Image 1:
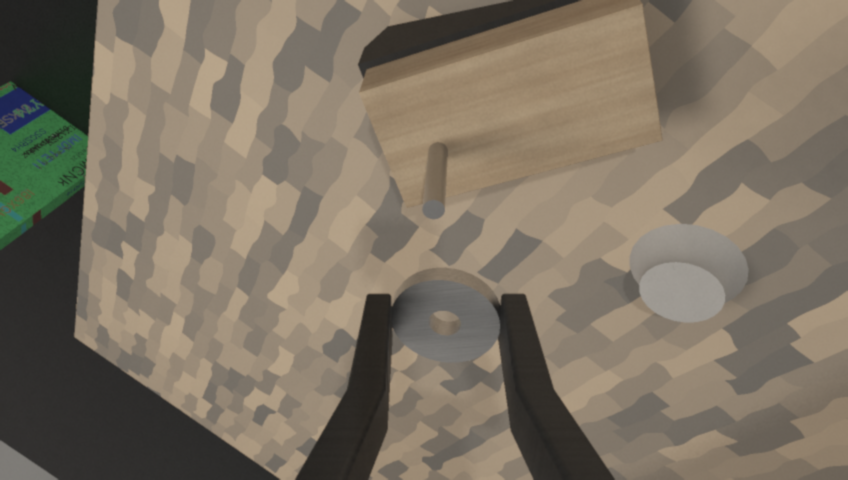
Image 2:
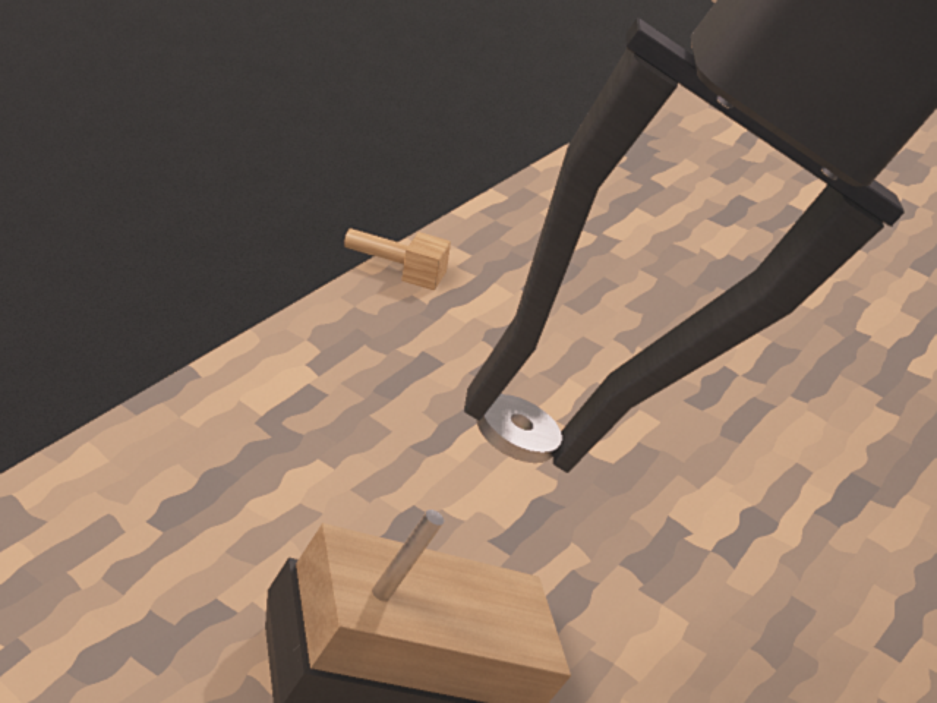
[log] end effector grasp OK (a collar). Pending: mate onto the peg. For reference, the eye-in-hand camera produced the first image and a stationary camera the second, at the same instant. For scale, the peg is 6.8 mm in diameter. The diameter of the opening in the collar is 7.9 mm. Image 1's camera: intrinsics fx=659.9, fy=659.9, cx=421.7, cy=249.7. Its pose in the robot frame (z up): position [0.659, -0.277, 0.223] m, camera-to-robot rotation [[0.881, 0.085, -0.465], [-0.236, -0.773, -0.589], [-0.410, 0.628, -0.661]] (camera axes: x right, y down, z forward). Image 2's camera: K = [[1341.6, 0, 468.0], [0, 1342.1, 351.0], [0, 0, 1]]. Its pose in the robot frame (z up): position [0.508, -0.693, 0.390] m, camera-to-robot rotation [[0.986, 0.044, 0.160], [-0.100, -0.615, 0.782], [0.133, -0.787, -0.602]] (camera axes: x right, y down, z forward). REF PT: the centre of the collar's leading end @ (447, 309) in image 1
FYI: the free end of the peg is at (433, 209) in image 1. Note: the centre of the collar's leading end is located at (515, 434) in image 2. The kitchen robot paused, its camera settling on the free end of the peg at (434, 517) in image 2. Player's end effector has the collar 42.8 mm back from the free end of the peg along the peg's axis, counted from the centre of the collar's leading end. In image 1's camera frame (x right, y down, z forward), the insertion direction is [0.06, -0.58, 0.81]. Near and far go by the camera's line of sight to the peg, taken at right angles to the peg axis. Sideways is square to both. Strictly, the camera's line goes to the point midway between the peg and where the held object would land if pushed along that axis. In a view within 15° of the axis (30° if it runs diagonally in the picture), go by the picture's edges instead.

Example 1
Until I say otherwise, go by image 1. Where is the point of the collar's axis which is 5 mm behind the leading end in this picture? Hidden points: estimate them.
(444, 323)

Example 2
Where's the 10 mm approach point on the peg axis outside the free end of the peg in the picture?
(432, 228)

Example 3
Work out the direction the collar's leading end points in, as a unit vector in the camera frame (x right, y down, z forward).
[0.16, -0.58, 0.80]

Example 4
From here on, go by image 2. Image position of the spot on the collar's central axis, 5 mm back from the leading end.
(522, 422)

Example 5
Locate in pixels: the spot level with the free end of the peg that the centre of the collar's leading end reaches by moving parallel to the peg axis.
(448, 528)

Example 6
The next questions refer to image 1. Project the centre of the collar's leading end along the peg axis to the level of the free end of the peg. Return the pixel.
(450, 215)

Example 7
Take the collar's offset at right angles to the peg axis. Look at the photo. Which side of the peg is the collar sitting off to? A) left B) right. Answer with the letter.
B

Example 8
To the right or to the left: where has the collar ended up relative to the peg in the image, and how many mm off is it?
To the right, 5.3 mm

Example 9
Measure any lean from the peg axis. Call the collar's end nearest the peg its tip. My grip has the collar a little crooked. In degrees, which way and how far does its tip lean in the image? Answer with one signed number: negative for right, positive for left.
-6°

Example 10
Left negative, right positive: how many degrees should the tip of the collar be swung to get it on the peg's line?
-6°

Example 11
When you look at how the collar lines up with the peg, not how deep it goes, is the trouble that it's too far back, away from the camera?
Yes
